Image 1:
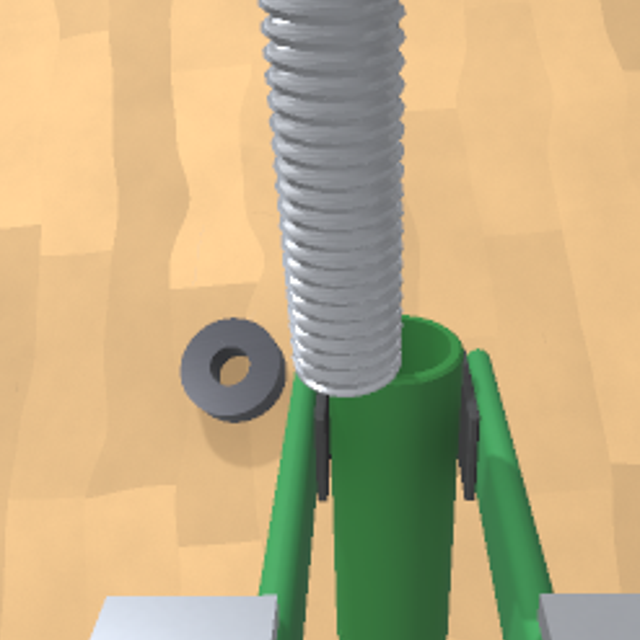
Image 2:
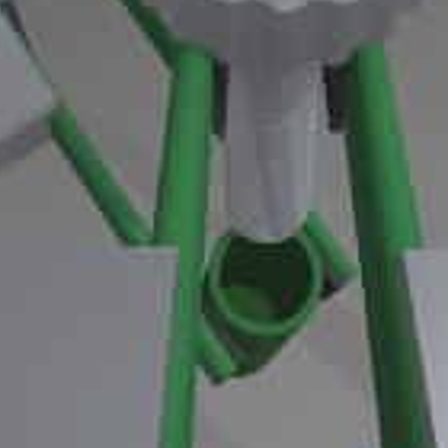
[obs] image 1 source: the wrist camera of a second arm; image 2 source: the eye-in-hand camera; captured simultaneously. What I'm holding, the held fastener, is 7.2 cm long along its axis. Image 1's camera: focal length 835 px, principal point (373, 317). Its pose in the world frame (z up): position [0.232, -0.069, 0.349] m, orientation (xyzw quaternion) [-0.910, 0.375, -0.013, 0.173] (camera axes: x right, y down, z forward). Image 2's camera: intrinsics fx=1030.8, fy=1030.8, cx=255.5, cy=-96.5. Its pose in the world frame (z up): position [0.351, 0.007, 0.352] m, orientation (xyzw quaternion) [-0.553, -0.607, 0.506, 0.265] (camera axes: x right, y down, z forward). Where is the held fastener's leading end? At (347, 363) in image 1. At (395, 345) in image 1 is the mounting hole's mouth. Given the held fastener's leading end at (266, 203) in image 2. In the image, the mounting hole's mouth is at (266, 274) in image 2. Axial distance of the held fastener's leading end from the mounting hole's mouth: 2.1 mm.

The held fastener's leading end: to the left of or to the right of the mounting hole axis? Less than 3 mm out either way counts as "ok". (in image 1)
left

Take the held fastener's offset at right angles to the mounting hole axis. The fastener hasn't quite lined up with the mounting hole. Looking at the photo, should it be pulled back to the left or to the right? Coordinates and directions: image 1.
It should be pulled back to the right.

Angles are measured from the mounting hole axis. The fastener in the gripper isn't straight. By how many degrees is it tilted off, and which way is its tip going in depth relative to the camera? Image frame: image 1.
10°, tip away from the camera

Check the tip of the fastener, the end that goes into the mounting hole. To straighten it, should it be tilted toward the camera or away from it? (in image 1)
Toward the camera

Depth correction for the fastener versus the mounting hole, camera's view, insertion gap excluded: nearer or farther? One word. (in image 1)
farther

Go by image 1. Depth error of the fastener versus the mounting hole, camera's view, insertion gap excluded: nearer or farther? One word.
nearer

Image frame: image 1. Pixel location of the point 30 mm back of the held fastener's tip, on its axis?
(336, 102)

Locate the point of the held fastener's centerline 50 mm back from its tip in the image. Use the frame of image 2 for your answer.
(276, 8)

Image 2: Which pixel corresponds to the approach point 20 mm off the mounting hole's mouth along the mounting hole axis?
(284, 240)

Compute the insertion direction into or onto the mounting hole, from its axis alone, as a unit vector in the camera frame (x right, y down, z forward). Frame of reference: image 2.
[-0.10, 0.51, 0.85]

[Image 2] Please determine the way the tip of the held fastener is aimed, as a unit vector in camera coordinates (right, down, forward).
[-0.01, 0.63, 0.78]

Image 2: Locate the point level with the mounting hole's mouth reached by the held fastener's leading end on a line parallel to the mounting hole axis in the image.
(265, 207)

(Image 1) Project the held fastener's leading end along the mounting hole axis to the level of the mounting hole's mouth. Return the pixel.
(347, 379)

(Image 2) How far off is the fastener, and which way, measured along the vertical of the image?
9.1 mm toward the top

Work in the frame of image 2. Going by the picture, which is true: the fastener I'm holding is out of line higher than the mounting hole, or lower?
higher
